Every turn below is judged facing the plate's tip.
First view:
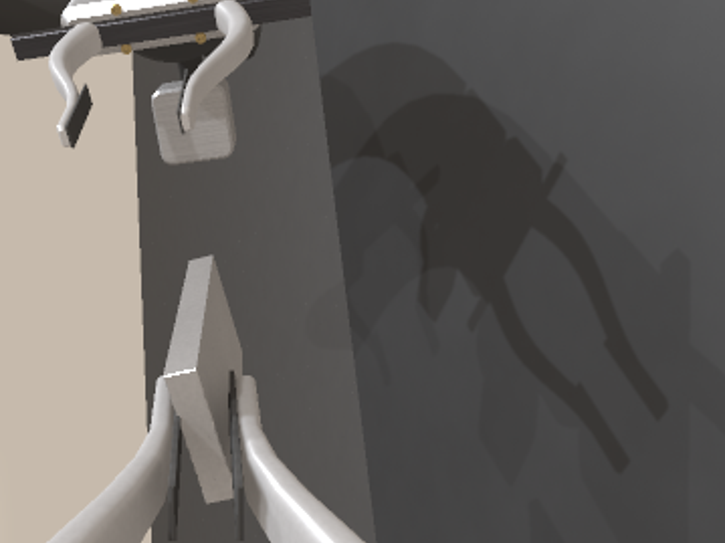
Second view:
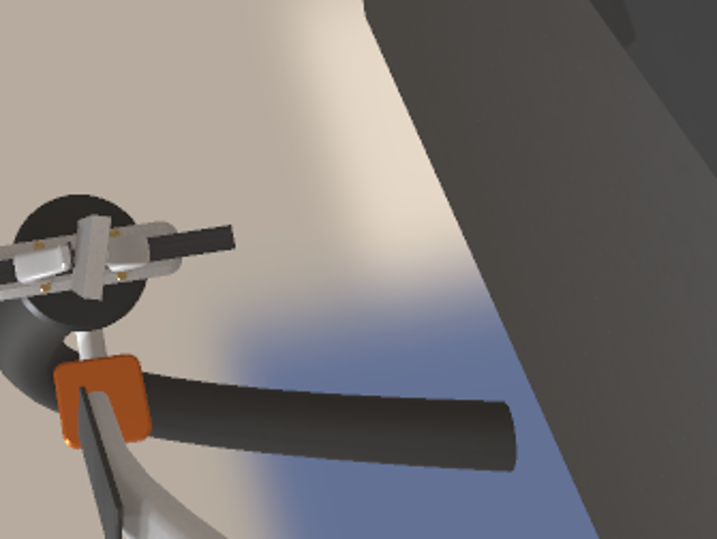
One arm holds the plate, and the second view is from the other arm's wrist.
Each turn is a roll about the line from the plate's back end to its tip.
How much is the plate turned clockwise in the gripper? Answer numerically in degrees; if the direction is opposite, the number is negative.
16
